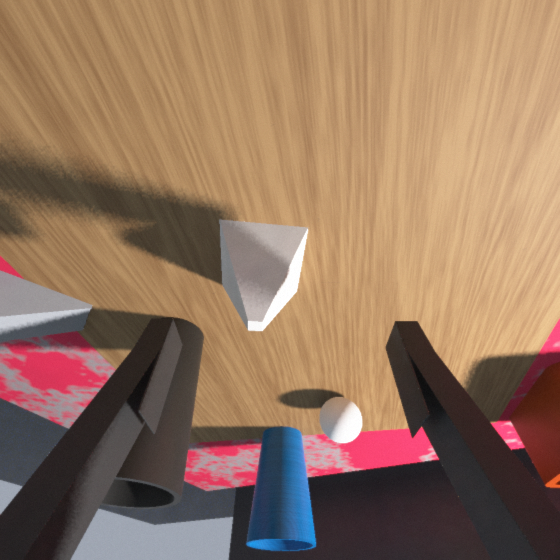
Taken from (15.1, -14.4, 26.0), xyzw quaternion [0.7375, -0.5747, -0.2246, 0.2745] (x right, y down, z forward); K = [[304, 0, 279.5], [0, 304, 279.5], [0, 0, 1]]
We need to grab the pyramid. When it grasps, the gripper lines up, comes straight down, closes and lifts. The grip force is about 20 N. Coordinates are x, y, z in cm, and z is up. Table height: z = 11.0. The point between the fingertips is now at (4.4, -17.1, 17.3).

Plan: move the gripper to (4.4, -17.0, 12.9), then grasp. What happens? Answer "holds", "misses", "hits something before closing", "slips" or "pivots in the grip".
holds

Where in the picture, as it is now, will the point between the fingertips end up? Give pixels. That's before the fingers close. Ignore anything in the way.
(283, 272)

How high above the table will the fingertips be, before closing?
1.9 cm

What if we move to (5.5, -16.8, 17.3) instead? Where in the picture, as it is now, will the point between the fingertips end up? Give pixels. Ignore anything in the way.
(284, 317)

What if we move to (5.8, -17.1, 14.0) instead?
(290, 265)

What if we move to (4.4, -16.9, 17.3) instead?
(281, 333)

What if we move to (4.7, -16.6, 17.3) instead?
(275, 327)

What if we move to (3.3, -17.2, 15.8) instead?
(281, 325)

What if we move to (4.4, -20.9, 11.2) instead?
(344, 266)

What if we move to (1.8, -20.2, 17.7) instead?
(329, 381)

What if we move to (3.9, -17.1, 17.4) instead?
(281, 342)
